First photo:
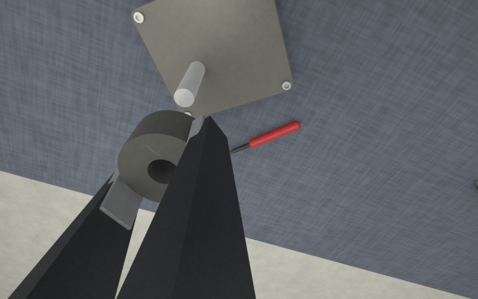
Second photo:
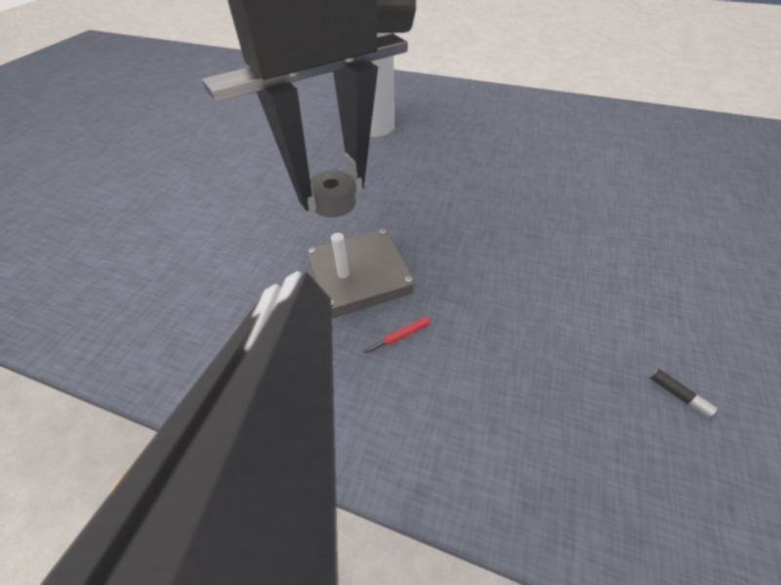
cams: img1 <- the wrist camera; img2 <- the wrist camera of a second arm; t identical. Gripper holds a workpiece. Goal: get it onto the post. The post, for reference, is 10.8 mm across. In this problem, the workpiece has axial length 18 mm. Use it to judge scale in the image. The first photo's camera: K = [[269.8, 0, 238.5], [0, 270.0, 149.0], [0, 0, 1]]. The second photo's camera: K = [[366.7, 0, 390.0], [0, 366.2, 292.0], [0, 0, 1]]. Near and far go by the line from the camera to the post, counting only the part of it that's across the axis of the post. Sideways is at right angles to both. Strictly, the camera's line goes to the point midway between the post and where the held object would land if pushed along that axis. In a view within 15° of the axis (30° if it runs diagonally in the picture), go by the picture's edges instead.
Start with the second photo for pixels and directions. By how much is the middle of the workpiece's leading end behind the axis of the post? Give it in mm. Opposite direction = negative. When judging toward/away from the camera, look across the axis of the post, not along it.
-4.6

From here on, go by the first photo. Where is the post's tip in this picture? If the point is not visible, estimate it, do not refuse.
(184, 98)

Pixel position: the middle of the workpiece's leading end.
(174, 145)

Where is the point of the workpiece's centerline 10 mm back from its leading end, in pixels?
(168, 159)

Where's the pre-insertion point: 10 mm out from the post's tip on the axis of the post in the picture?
(180, 106)

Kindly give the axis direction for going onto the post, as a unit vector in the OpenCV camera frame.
[0.02, -0.57, 0.82]

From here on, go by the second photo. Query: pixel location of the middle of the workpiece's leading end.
(334, 203)

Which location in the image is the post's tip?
(337, 237)

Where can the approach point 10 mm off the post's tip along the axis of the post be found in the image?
(335, 228)

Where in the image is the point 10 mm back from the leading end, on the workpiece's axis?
(332, 192)

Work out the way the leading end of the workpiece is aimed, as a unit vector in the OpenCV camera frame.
[0.01, 0.62, 0.78]

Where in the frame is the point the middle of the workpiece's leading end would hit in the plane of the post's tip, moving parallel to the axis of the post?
(340, 240)

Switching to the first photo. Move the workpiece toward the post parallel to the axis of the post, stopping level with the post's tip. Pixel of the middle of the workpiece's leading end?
(189, 105)
